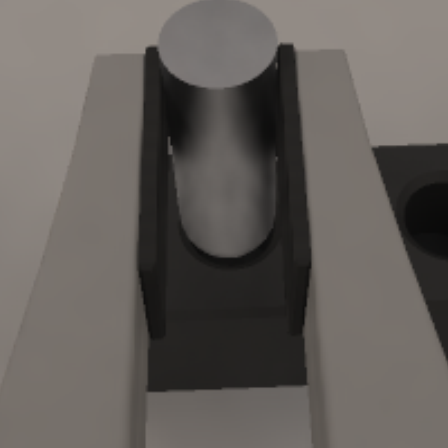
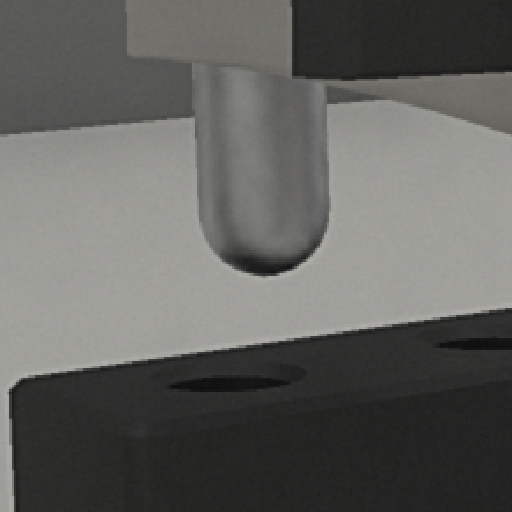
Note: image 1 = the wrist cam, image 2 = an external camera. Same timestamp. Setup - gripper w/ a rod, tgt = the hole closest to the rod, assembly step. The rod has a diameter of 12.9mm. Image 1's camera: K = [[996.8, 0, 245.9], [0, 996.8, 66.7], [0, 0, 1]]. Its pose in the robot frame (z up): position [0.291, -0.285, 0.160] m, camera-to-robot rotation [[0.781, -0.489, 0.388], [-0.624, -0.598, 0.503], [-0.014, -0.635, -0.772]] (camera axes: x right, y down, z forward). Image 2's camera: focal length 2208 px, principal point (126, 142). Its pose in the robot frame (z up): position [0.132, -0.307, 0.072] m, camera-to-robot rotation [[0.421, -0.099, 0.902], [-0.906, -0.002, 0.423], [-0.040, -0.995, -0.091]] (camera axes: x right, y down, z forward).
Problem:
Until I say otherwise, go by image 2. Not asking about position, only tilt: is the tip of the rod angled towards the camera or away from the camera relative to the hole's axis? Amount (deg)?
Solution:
0 deg
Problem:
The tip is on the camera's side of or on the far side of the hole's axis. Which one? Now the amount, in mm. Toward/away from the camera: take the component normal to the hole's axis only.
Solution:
7.3 mm to the camera's side
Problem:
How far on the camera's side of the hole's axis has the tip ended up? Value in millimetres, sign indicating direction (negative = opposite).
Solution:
7.3
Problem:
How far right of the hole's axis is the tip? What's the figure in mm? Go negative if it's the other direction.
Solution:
4.2
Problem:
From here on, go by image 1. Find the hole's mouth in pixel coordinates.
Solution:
(230, 222)
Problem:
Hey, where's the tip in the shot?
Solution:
(229, 233)
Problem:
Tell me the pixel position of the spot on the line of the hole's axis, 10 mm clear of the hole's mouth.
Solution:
(229, 187)
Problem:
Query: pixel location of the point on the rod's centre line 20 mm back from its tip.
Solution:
(224, 151)
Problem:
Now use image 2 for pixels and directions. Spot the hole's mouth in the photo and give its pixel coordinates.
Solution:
(227, 375)
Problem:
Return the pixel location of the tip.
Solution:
(266, 274)
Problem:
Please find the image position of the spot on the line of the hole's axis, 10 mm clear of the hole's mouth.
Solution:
(224, 278)
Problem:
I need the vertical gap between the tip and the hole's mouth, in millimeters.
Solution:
11.4
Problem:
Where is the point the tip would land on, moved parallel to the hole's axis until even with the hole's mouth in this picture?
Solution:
(270, 388)
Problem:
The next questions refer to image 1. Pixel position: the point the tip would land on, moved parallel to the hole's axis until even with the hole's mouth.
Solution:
(231, 272)
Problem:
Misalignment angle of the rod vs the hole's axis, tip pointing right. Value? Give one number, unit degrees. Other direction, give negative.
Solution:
0
